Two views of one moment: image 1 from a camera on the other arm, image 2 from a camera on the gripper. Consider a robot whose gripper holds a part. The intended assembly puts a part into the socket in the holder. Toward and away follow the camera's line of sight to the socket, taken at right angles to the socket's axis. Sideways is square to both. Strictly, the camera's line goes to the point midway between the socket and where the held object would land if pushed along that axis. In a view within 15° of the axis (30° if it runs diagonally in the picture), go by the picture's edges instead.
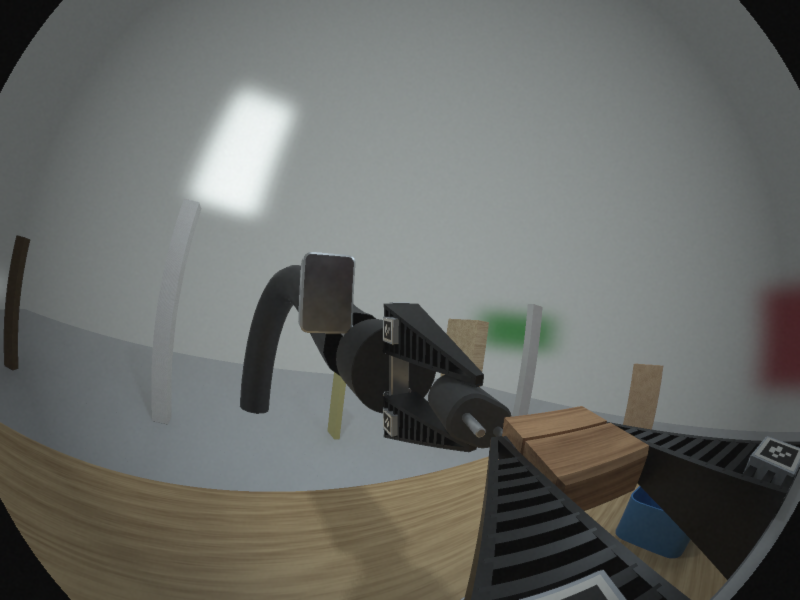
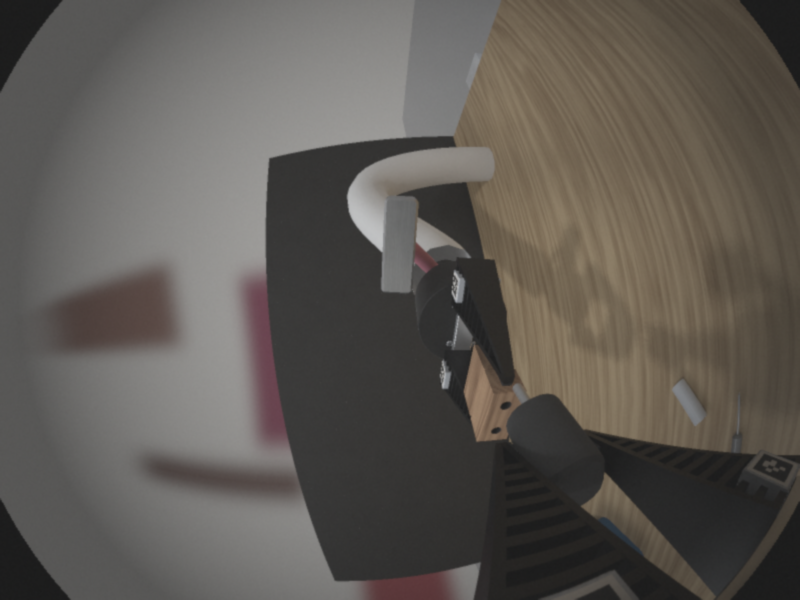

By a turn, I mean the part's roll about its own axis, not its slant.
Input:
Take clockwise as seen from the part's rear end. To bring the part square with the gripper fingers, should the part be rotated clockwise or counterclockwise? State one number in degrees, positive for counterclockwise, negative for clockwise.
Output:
-30
